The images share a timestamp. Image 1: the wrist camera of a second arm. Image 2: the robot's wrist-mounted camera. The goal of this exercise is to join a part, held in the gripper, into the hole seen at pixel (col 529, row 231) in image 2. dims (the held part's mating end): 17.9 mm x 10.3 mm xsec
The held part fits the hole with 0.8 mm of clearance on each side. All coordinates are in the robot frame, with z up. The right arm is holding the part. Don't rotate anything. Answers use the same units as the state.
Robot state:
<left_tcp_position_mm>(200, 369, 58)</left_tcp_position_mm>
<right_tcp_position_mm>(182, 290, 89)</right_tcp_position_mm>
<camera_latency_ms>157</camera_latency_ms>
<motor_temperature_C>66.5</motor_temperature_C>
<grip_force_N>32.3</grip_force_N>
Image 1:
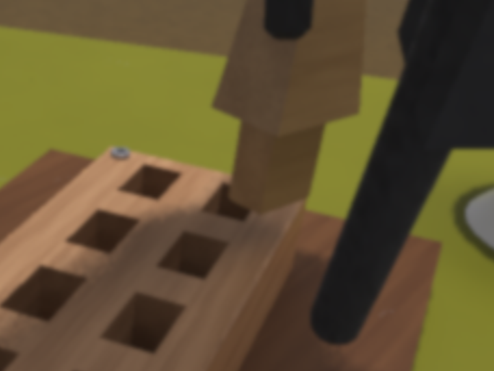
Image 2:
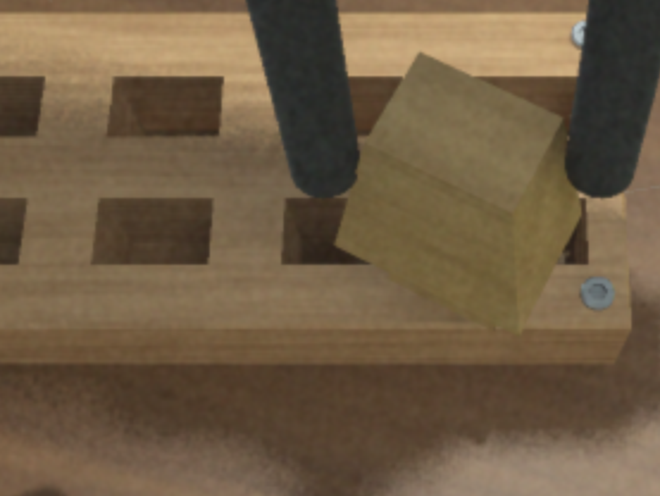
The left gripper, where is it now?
(200, 369, 58)
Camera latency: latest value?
157 ms
